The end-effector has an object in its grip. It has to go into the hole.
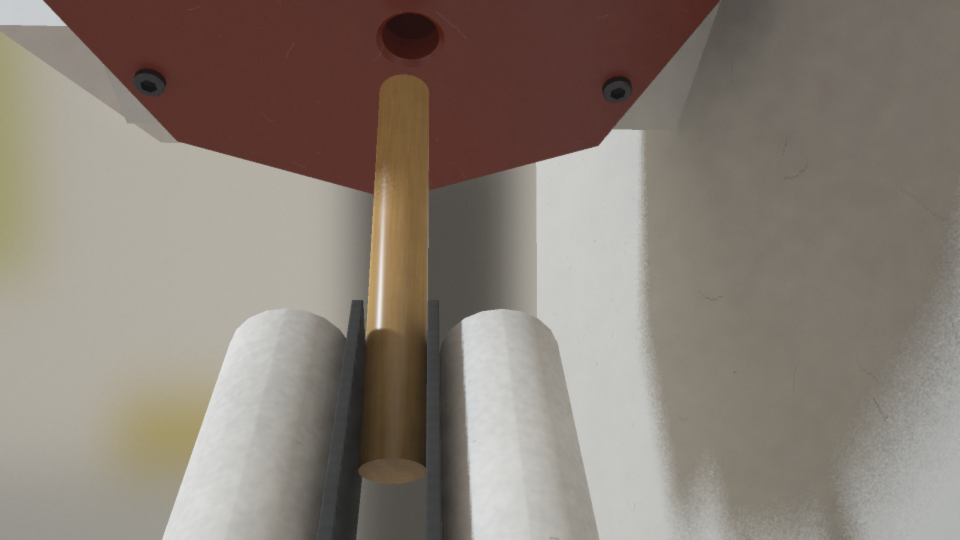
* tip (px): x=404, y=93
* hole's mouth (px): x=410, y=40
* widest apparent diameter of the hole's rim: 58 px
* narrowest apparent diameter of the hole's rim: 46 px
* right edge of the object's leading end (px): x=429, y=94
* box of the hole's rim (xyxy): [381, 16, 439, 62]
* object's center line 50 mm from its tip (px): x=392, y=460
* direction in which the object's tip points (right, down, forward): [-0.03, -0.82, 0.57]
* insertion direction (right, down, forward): [-0.03, -0.82, 0.57]
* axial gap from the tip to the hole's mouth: 10.8 mm
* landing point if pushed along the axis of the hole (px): x=405, y=38
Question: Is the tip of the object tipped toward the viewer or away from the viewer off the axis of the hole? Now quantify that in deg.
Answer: 0°
